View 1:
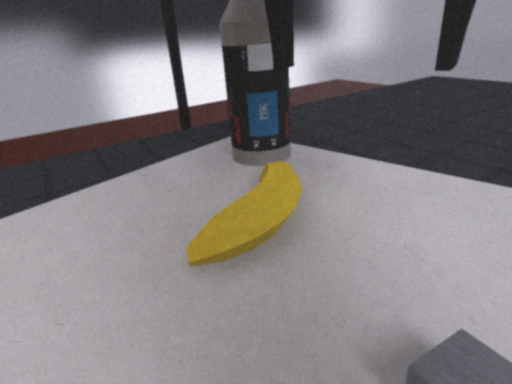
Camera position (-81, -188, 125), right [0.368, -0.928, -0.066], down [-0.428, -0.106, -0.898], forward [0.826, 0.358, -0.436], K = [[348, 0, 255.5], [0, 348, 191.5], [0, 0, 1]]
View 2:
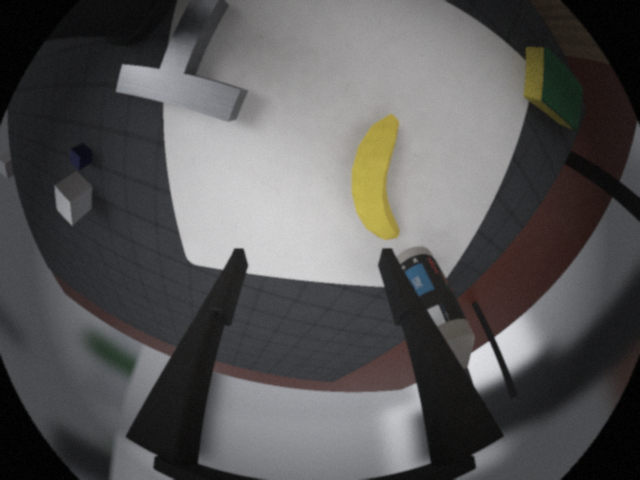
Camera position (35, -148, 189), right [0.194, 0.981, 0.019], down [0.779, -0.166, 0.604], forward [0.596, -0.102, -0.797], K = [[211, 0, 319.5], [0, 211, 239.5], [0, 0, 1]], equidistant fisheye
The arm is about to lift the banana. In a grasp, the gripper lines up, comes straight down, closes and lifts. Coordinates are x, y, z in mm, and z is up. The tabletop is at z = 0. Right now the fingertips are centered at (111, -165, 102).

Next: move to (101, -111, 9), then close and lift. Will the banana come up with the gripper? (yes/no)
yes

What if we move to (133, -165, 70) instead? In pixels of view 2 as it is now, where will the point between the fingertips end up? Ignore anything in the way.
(319, 250)

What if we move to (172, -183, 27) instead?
(309, 255)
